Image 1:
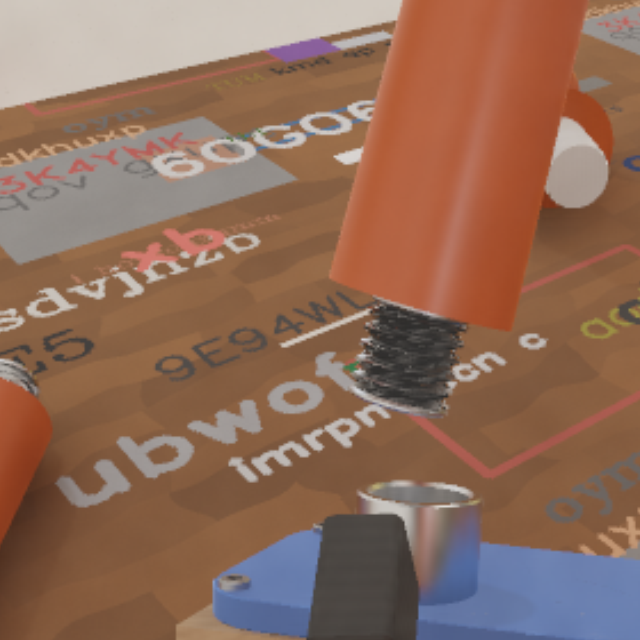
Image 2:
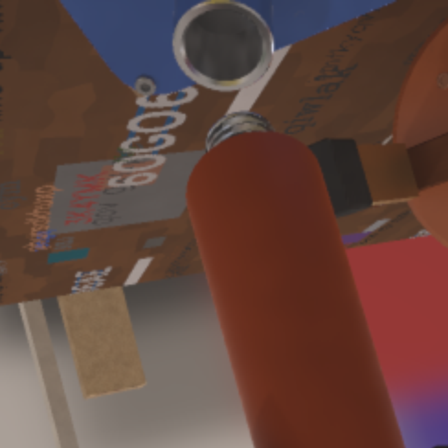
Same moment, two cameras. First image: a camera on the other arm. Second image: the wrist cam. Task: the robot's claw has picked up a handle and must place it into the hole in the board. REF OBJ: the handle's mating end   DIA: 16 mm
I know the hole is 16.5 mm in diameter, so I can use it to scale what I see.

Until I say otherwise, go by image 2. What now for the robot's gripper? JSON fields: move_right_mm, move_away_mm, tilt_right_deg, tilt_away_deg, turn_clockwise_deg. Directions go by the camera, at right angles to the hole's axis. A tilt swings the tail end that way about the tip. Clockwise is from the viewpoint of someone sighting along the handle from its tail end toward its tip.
{"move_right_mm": -3.3, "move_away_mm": -10.1, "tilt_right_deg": -10, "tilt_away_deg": 6, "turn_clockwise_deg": 0}
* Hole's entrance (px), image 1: (420, 491)
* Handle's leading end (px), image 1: (397, 403)
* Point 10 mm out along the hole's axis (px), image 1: (423, 433)
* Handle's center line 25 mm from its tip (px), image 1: (437, 244)
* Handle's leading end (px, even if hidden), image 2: (240, 142)
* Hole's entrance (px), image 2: (223, 49)
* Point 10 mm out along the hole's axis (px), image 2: (223, 82)
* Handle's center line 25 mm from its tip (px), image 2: (263, 222)
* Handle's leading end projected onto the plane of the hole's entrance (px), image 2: (239, 90)
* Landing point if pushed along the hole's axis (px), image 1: (393, 502)
